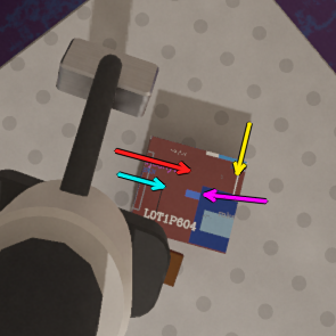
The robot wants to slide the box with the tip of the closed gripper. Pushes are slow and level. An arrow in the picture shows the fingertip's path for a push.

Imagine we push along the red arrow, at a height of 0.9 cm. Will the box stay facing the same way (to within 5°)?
No
